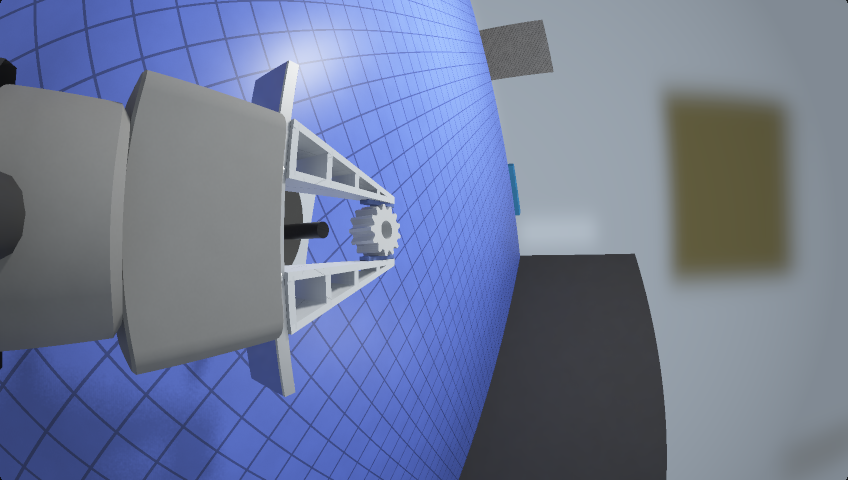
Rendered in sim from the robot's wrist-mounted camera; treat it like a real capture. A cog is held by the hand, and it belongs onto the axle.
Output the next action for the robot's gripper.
Tilt the cog's rear end 3° down in the image, pivoting on its leading end. Shift the cog 3 mm up in the image and 13 mm closer to the camera. Then slide it straight on.
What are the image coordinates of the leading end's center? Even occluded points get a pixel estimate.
x=365, y=232
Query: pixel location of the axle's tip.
x=323, y=229
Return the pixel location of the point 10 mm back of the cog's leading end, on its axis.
x=379, y=230
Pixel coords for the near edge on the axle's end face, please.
x=317, y=230
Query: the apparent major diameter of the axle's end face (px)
17 px
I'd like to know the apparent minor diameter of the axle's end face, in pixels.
12 px
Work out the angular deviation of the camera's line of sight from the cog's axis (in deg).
52°
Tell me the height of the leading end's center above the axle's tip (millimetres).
21 mm
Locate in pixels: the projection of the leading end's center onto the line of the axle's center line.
x=350, y=228
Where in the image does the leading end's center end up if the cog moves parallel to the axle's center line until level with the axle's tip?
x=338, y=233
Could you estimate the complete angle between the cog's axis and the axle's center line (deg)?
3°
